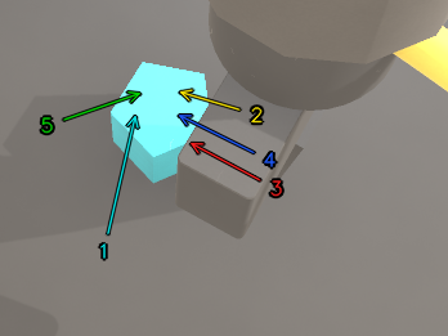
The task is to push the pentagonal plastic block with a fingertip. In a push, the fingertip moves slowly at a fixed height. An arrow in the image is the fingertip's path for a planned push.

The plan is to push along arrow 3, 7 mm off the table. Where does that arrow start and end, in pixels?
From [259, 180] to [191, 143]

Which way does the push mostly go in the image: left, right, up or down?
left

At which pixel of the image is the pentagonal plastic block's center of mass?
[164, 122]

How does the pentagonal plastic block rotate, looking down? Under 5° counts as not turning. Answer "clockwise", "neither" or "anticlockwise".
neither
